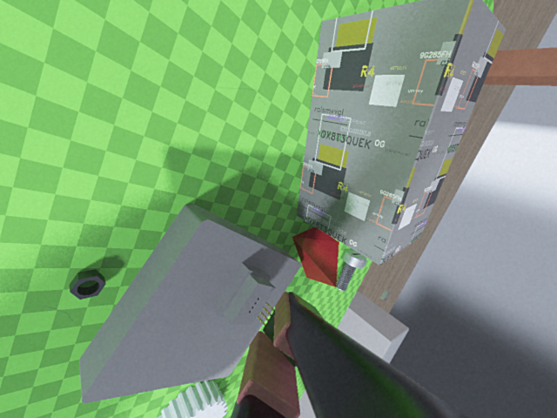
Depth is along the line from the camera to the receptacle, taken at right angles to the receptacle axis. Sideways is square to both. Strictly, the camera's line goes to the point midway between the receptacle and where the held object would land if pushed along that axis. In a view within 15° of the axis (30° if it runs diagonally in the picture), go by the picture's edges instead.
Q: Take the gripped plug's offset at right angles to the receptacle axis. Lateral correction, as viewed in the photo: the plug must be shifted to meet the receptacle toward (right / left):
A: Left
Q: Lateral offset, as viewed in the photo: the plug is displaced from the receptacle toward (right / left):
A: Right
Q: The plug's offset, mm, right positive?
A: 1 mm
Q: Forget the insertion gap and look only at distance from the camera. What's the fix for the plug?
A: Move it away from the camera.
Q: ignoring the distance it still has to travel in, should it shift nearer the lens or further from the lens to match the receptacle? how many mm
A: further from the lens, 2 mm
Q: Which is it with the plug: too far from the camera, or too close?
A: Too close to the camera, 2 mm.
